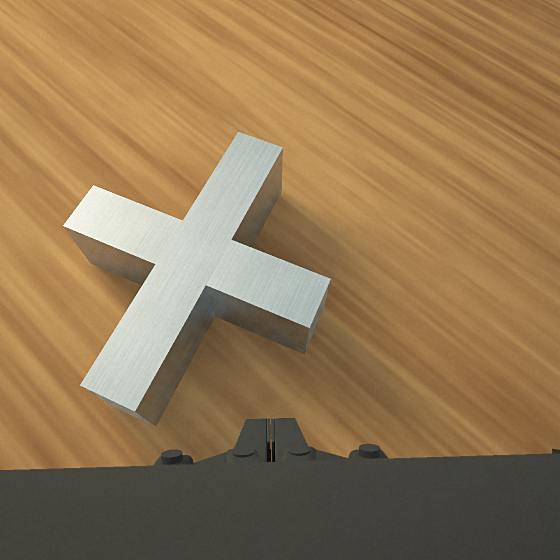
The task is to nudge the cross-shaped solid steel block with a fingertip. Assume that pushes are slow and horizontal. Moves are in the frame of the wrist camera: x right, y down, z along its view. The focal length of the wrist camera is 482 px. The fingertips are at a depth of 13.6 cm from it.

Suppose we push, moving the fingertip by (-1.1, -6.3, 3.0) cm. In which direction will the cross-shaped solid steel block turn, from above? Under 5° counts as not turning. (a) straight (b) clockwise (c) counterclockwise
c
